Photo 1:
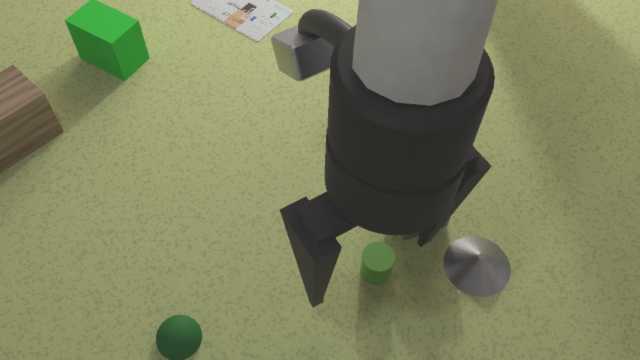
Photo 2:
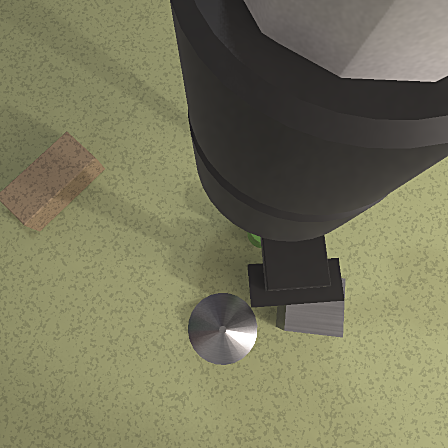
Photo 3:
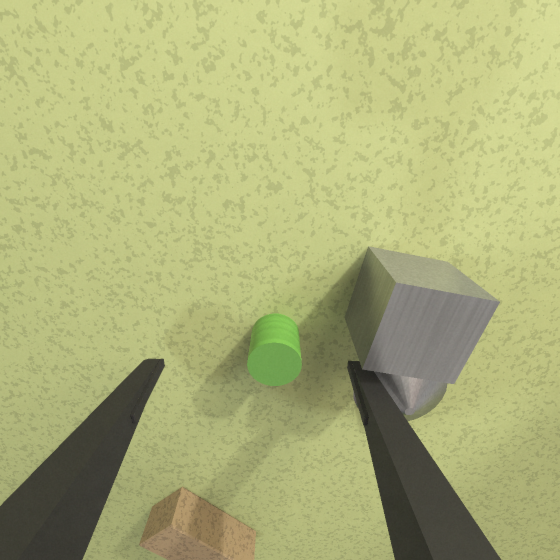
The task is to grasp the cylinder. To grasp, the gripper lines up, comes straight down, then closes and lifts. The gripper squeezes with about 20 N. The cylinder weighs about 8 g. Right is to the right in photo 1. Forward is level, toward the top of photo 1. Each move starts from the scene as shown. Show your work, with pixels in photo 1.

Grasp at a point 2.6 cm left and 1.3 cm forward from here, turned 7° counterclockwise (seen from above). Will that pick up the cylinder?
Open fingertips: [286, 286] and [376, 224]
Their height above the table: 1.5 cm
Way in: clear.
Between the pads: nothing. They close 1.0 cm to the side of it.
Answer: No.

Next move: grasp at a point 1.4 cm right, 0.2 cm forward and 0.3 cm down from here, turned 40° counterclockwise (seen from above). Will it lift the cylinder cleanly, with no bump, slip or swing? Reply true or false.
Open fingertips: [375, 324] and [405, 224]
Their height above the table: 1.2 cm
Way in: a finger hits the steel cube at [412, 208].
Answer: false

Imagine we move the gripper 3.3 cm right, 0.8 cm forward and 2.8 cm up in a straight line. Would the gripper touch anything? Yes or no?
Path of the gripper's tip: [371, 272] to [424, 243]
Height above the table: 1.5 cm to 4.3 cm
Nothing is in the way.
Answer: No
